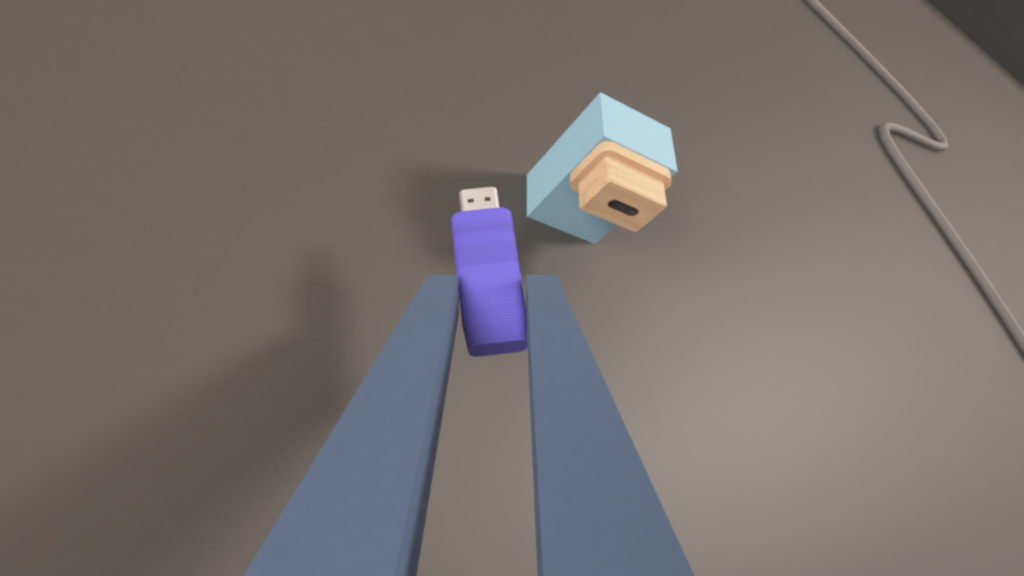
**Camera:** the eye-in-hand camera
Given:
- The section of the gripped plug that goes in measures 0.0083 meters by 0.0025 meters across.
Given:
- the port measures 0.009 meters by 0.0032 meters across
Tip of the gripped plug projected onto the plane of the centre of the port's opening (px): [479, 154]

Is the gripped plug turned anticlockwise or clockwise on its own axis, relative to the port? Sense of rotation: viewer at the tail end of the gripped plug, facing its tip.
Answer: Anticlockwise

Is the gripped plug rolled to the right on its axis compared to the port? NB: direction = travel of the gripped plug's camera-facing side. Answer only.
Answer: No
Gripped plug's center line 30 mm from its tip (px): [493, 311]

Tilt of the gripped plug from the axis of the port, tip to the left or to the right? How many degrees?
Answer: Left, 7.5°

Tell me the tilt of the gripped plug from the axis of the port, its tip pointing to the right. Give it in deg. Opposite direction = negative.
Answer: -7.5

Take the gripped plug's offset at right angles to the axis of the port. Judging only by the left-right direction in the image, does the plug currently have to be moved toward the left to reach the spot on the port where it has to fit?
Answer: No

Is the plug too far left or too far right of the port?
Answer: left
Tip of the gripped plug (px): [477, 191]
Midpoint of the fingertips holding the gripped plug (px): [492, 292]
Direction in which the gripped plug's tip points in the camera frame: [-0.13, -0.86, 0.49]
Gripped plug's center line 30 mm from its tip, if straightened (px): [471, 306]

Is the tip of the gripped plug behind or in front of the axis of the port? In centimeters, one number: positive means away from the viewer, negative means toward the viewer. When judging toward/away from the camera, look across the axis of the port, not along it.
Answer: -2.06

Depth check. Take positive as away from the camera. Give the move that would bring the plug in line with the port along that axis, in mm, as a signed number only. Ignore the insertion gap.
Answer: +20.6
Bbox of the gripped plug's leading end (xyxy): [459, 186, 496, 195]

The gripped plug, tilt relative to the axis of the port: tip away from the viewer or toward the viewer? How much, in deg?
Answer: Toward, 5.7°
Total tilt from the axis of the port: 9.5°
